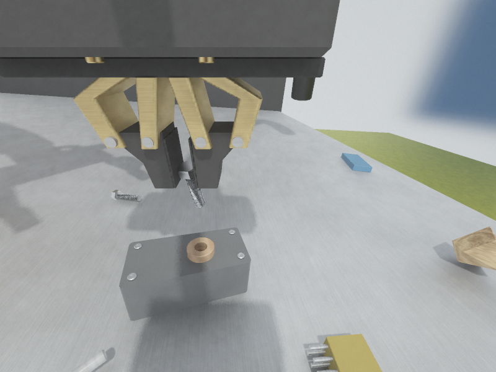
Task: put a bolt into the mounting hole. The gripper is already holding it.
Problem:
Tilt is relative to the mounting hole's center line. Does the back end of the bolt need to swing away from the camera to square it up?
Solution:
Yes
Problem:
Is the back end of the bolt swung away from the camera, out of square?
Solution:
No
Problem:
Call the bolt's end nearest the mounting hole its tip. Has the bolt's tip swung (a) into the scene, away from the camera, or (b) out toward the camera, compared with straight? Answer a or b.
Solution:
a
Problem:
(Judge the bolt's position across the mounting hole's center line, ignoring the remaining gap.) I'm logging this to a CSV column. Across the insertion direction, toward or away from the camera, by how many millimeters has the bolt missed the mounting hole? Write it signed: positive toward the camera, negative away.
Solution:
-8.4
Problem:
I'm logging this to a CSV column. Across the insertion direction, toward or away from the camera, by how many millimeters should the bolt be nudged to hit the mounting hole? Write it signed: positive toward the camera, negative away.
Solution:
8.4
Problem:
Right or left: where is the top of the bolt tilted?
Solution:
left
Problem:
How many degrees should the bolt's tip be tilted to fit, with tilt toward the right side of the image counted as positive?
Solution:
-12°
